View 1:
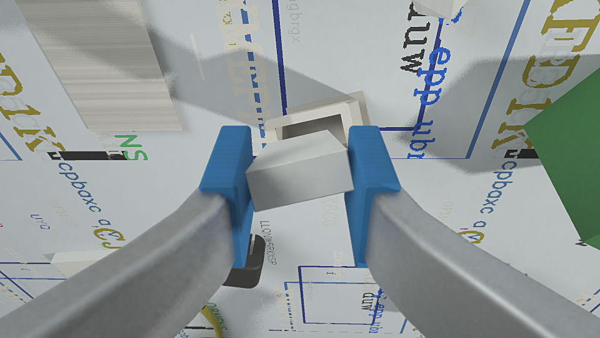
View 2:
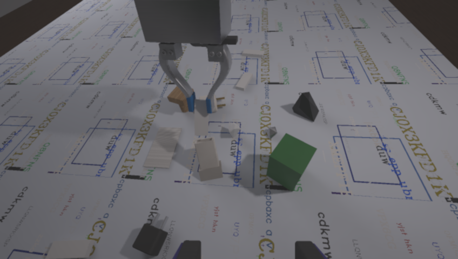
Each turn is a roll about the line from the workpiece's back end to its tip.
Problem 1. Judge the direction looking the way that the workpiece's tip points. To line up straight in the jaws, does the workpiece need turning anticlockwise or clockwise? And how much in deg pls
13 degrees clockwise

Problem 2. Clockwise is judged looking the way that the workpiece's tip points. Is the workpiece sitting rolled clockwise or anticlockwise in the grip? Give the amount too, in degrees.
13 degrees anticlockwise

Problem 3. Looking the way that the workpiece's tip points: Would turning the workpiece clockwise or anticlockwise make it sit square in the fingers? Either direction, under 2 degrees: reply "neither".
clockwise
